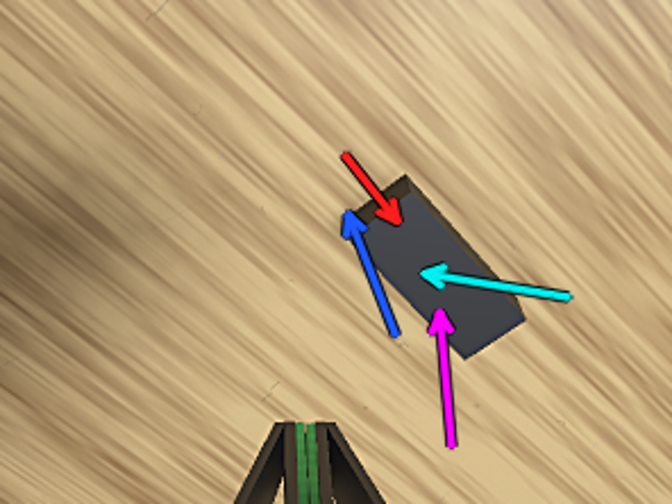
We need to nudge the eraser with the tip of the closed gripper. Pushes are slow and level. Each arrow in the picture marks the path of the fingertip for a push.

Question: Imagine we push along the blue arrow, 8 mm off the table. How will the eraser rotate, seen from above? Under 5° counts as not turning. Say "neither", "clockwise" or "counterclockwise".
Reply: clockwise

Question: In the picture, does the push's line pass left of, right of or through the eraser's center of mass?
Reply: Left of it

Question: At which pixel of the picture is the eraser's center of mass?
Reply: (435, 269)

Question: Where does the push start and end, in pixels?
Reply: From (395, 334) to (348, 215)
